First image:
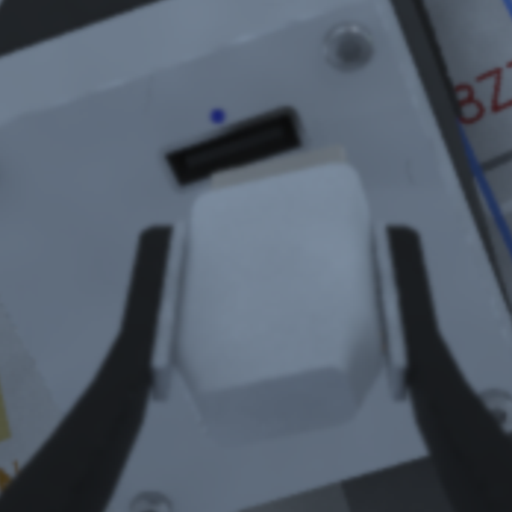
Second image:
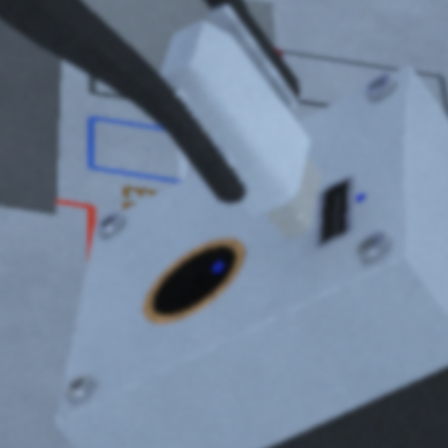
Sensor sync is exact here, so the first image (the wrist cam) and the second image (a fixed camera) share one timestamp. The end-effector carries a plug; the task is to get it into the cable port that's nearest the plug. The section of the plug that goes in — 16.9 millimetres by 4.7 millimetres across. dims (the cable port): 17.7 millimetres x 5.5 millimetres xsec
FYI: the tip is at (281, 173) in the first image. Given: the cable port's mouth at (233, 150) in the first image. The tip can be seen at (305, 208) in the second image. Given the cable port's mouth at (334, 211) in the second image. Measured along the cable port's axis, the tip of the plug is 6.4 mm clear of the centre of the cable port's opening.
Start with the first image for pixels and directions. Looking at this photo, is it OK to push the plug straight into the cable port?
Not yet. Turn the plug 5.4° counterclockwise, as seen from its rear end. Move the plug 6.4 mm left and 0.9 mm farther from the camera. Then slide it straight in.

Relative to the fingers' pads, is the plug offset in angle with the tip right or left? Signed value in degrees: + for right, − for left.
+0.8

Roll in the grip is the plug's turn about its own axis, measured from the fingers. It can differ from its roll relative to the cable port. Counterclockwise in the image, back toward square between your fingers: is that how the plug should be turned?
No

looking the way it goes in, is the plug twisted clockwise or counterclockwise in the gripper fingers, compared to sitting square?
counterclockwise
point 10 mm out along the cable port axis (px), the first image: (229, 193)
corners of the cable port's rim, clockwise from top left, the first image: (163, 154), (288, 112), (303, 146), (179, 187)
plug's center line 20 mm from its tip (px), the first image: (279, 278)
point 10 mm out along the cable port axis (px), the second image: (304, 170)
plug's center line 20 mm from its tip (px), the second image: (241, 125)
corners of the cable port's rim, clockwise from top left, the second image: (323, 191), (349, 178), (346, 232), (319, 245)
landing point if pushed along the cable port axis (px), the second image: (325, 234)
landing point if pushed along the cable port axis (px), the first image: (282, 146)

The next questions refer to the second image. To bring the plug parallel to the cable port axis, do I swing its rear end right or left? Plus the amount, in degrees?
0.5° right
